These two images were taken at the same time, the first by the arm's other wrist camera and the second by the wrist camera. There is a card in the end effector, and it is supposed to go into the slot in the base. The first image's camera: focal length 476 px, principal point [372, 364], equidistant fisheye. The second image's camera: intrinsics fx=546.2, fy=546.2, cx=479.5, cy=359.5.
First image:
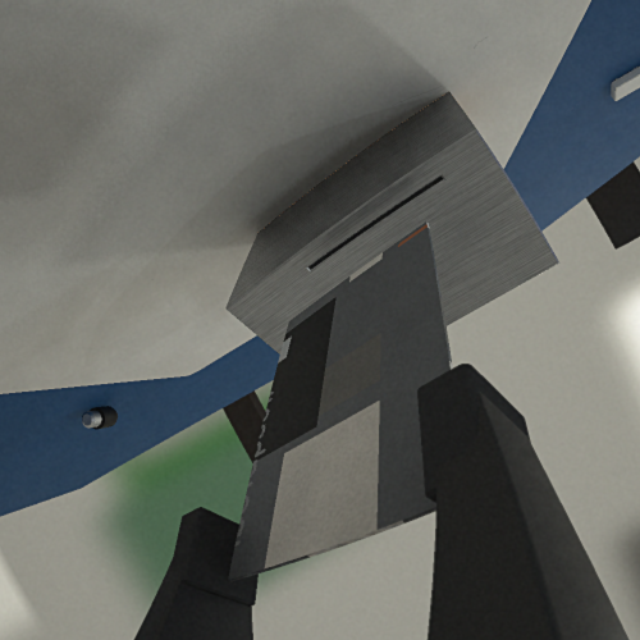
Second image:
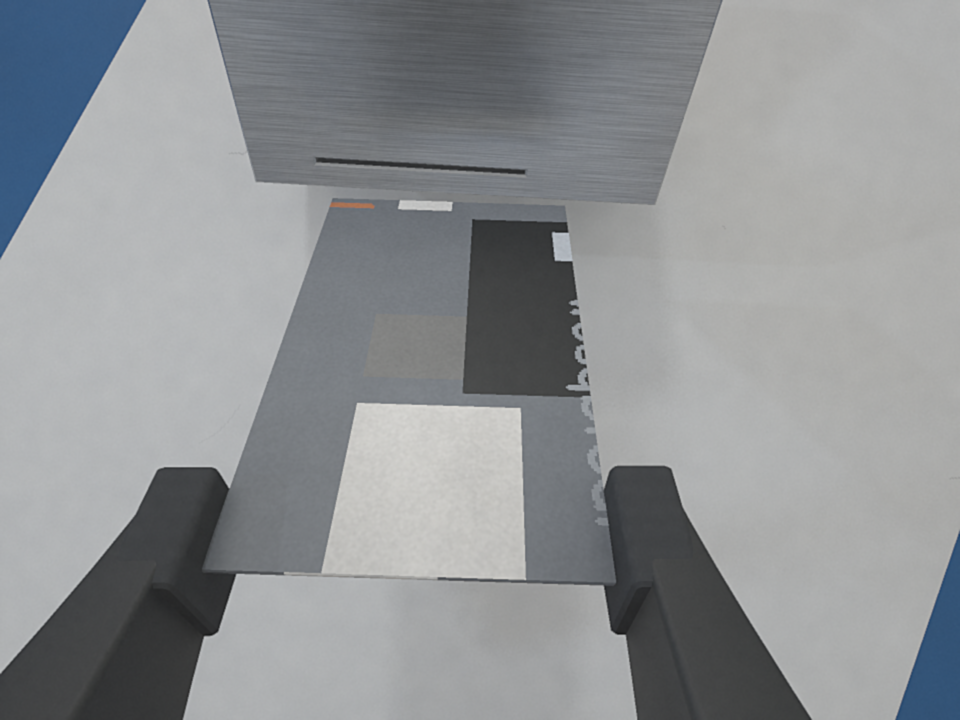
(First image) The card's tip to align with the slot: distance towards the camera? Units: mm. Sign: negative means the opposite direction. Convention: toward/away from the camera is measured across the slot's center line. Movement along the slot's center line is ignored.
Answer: +7

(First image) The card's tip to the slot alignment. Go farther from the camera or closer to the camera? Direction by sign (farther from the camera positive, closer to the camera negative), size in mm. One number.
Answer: -7

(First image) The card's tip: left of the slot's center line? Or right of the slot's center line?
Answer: left

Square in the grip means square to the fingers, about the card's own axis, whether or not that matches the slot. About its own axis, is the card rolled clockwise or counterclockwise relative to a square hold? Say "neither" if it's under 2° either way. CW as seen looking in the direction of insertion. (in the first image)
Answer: neither

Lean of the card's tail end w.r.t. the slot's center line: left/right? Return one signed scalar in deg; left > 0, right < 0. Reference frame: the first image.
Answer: +1

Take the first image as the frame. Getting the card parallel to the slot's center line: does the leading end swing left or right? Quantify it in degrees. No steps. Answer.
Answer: 1° left

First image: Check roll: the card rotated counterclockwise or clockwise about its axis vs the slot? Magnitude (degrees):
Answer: 2° counterclockwise

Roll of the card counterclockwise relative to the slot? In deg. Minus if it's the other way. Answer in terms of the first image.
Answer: +2

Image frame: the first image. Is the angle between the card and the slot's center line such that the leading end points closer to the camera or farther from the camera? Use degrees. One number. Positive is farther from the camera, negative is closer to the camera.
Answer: +2

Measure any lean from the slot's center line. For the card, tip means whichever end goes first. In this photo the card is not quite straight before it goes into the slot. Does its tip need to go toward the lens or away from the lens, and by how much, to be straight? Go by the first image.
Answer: Toward the lens, 2°
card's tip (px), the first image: [353, 274]
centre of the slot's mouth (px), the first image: [372, 225]
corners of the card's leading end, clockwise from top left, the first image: [292, 318], [422, 223], [424, 226], [294, 320]
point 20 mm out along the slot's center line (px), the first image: [371, 256]
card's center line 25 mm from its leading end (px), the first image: [347, 325]
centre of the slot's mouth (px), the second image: [421, 167]
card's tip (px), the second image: [448, 203]
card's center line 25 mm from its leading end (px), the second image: [441, 273]
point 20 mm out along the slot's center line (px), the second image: [414, 209]
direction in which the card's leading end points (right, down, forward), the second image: [0.02, -0.76, 0.65]
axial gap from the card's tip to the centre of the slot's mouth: 20 mm
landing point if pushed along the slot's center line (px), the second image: [452, 162]
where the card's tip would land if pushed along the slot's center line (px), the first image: [356, 242]

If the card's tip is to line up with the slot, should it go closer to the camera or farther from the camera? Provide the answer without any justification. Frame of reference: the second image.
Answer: farther

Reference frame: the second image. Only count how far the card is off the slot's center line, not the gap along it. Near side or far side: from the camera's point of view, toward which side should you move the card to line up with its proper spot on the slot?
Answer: Far side
